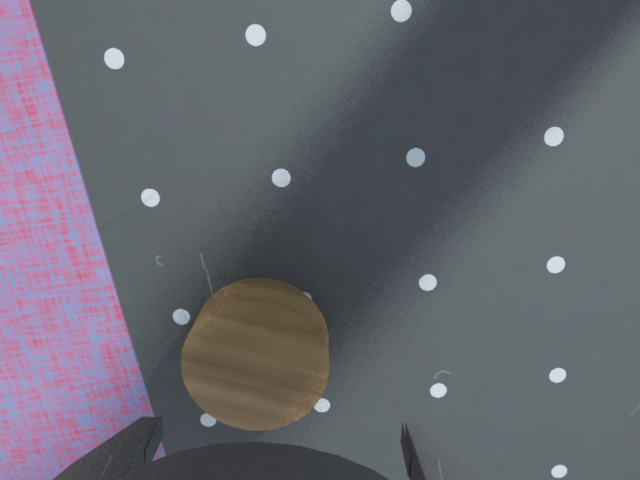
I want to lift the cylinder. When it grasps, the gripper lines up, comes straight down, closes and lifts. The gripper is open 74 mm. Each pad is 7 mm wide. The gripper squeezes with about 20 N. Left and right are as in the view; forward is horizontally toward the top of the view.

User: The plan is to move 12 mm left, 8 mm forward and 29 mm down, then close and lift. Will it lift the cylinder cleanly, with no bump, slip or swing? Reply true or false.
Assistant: true

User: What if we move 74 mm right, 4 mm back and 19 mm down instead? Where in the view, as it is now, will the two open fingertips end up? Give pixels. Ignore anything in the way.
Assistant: (393, 399) and (606, 405)

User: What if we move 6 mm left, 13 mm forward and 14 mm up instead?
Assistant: (122, 417) and (389, 424)

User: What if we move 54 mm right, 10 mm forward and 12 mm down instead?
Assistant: (337, 376) and (564, 382)

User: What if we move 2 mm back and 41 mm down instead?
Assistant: (194, 361) and (385, 366)
